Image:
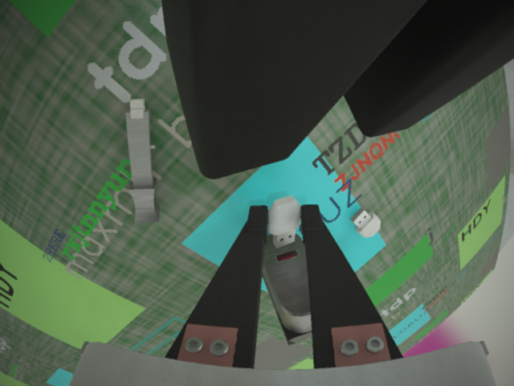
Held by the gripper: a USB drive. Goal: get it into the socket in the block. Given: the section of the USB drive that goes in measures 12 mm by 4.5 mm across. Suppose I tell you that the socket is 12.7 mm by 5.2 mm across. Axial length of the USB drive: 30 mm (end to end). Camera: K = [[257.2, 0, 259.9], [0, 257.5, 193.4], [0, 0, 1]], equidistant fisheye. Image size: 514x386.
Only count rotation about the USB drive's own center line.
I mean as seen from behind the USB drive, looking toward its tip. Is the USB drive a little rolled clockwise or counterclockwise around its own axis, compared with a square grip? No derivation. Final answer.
counterclockwise
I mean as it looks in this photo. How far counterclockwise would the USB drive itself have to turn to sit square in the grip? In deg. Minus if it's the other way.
-29
